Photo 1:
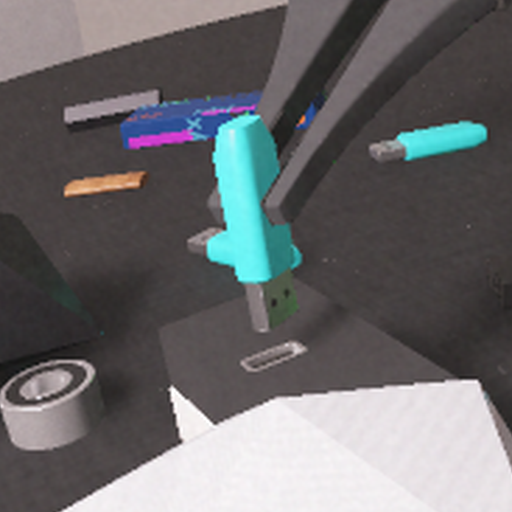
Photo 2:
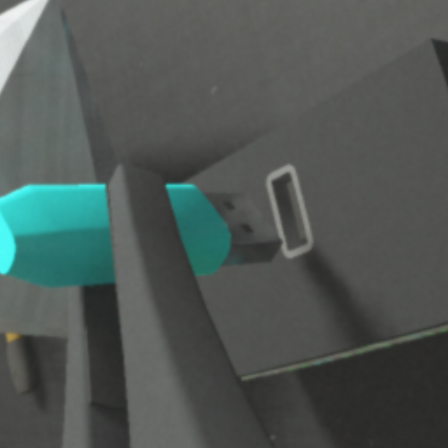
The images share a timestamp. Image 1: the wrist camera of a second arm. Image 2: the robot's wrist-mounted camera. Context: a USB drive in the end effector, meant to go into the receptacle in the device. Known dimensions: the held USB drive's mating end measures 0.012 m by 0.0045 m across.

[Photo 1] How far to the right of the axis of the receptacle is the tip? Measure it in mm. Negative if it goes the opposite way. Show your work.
Tip at (276, 320), receptacle at (273, 356)
Gap along the axis ≈ 8.2 mm
Pushed straight in, it lands at (282, 352)
Its miss has a component of 9.2 px right
Scale that way ≈ 4.43 px/mm
Offset = 9.2 / 4.43 = 2.1 mm
Answer: 2.1

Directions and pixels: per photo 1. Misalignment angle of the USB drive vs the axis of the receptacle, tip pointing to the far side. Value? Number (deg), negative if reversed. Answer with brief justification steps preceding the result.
If it were straight, the USB drive would be seen about 65° from end-on
It's seen about 67° from end-on
Its tail end leans 67 - 65 = 2° to the far side, so its tip points to the near side
Answer: -2

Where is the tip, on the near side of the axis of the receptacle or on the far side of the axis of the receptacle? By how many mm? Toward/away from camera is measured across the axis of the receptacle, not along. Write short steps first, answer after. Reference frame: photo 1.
Photo 1: tip at (276, 320), receptacle at (273, 356)
Photo 2: tip at (257, 226), receptacle at (289, 211)
Let g be the gap along the axis, d the offset away from photo 1's camera, and s the offset to the right in photo 1
s ≈ 2.1 mm
In photo 1 it looks 7.8 mm out along the axis: 0.9 g + 0.44 d = 7.8
In photo 2 it looks 5.2 mm out along the axis: 0.7 g - 0.7 d + 0.08 s = 5.2
Solving: g = 8.2 mm, d = 1.0 mm
Answer: Far side, 1.0 mm

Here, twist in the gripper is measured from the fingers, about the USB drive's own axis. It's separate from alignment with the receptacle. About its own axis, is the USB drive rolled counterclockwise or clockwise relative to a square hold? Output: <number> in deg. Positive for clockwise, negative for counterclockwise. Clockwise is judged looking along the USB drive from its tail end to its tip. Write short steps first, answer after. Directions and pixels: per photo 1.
Across its tip, its midline runs from (268, 319) to (284, 321)
Square in the fingers, that would run from (268, 319) to (284, 321)
So it's rolled about 0°
Answer: 0

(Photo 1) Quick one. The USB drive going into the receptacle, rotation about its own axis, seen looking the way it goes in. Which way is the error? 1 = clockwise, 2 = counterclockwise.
2
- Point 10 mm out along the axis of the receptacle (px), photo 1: (266, 316)
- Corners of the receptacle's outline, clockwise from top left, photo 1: (244, 362), (292, 343), (303, 350), (253, 369)
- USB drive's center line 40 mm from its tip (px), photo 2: (39, 236)
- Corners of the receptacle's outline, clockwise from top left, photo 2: (270, 180), (290, 170), (308, 243), (288, 252)
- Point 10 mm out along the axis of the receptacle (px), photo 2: (245, 213)
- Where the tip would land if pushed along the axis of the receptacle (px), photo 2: (293, 224)

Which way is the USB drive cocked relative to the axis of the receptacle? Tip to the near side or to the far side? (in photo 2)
Far side

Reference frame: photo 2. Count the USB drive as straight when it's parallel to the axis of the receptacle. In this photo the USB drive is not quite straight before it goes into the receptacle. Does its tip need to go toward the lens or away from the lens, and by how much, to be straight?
Toward the lens, 2°

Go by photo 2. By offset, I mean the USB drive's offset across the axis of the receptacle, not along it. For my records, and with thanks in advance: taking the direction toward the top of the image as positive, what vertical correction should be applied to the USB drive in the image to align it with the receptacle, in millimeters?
+2.2 mm

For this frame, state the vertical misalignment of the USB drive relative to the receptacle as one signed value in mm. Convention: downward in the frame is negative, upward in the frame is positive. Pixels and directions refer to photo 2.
-2.2 mm
